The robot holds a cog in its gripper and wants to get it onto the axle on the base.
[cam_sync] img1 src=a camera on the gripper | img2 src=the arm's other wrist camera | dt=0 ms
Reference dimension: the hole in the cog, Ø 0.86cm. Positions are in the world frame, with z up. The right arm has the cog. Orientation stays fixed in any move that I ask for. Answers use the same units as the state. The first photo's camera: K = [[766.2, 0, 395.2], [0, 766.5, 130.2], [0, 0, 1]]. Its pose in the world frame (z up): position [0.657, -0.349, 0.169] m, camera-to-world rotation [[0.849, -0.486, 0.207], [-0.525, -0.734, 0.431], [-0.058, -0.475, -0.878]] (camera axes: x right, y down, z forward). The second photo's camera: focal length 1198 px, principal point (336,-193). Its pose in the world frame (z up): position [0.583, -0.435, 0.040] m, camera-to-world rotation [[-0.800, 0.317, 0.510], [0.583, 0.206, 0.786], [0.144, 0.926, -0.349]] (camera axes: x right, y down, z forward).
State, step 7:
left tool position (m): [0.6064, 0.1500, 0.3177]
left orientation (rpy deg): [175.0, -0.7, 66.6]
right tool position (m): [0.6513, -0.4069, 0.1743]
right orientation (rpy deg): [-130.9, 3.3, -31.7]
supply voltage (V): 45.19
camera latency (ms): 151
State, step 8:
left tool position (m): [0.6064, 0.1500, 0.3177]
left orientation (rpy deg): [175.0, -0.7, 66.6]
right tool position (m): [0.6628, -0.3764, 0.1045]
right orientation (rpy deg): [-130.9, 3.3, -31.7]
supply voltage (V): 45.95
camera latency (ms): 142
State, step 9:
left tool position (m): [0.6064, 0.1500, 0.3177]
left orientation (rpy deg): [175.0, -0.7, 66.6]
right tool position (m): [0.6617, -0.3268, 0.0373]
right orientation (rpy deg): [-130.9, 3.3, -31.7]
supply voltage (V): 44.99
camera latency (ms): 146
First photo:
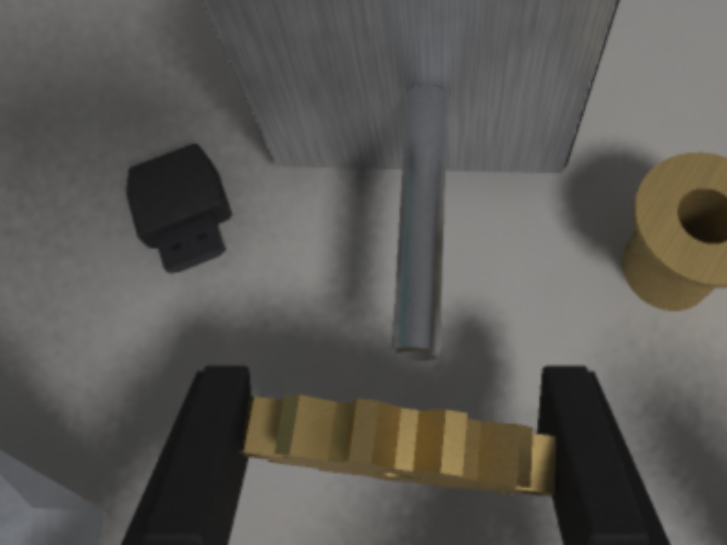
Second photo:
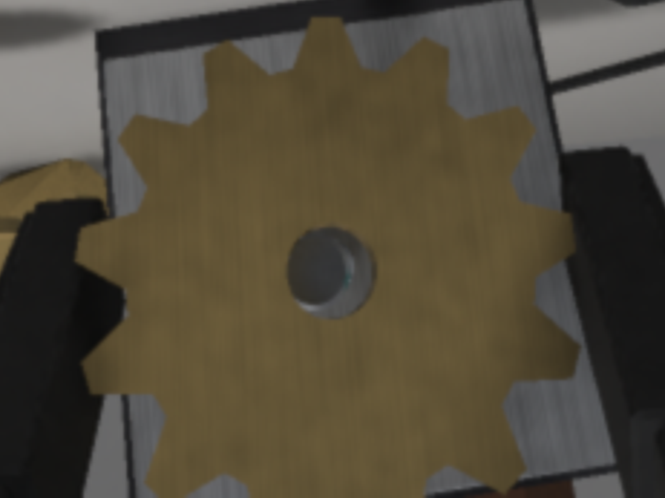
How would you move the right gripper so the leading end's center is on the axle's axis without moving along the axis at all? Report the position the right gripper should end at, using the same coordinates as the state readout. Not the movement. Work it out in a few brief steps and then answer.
Now at [0.6617, -0.3268, 0.0373]
Move by [0.0015, -0.0011, -0.0003]
x: 0.6617 + 0.0015 = 0.6632
y: -0.3268 - 0.0011 = -0.3279
z: 0.0373 - 0.0003 = 0.0370
Final answer: [0.6632, -0.3279, 0.0370]

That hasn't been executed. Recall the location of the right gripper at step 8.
[0.6628, -0.3764, 0.1045]

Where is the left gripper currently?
[0.6064, 0.1500, 0.3177]
